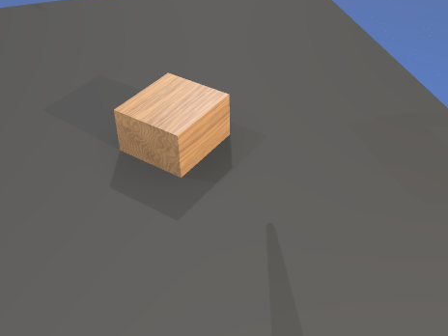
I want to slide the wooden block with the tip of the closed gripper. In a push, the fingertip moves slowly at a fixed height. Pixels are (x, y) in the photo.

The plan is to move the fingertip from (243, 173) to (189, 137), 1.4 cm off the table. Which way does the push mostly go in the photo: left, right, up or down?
left

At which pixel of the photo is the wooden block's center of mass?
(174, 122)

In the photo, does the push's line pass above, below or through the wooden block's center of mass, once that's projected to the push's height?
Through it

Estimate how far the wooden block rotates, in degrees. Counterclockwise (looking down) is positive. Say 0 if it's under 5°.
0
